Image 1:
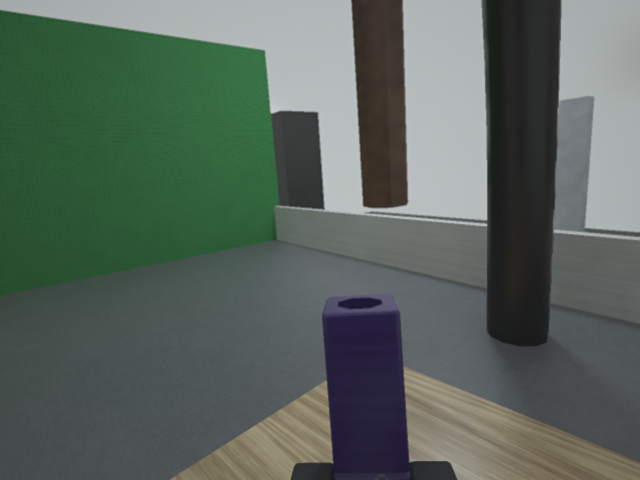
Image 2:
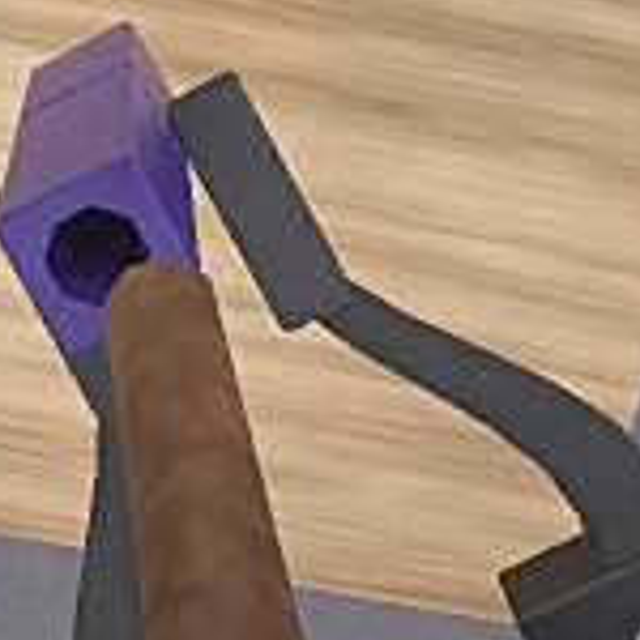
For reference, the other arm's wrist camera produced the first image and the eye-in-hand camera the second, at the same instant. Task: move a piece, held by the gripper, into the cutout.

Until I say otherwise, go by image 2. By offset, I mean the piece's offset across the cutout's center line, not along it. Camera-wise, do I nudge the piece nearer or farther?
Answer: farther

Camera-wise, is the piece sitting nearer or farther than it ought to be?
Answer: nearer

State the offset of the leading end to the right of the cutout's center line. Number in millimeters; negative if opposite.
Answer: 5

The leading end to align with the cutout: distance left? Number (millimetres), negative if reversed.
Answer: 5

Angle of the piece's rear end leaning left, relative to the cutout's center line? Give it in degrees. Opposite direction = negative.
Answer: -5

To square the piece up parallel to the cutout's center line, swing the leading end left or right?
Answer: right

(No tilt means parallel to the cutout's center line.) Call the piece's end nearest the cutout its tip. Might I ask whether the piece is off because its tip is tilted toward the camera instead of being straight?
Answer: Yes

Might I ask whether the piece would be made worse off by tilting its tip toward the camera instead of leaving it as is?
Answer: Yes

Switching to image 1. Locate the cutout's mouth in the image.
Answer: [359, 303]

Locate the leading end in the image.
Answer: [385, 204]

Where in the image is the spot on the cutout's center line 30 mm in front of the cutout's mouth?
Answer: [349, 149]

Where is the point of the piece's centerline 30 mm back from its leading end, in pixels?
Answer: [378, 34]

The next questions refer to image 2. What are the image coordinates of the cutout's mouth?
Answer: [97, 257]

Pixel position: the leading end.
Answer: [161, 310]

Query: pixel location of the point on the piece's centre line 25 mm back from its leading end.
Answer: [208, 547]

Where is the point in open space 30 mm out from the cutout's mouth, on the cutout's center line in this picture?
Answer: [87, 426]

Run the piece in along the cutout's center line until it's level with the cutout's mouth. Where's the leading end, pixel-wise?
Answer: [157, 219]

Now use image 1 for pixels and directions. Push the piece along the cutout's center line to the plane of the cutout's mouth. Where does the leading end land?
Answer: [391, 300]
